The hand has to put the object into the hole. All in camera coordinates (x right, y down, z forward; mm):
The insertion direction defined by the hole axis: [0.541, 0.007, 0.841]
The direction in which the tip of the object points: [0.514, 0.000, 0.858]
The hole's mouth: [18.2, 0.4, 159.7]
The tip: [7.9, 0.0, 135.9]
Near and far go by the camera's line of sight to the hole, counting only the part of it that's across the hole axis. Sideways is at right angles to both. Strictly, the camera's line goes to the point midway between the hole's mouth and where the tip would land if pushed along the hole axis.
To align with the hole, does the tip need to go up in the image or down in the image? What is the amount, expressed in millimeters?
0 mm

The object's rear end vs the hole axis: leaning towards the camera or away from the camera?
Towards

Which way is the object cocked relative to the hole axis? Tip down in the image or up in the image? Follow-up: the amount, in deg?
0°

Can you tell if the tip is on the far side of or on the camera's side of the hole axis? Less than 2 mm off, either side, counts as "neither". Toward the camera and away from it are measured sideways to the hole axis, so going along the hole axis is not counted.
Camera's side
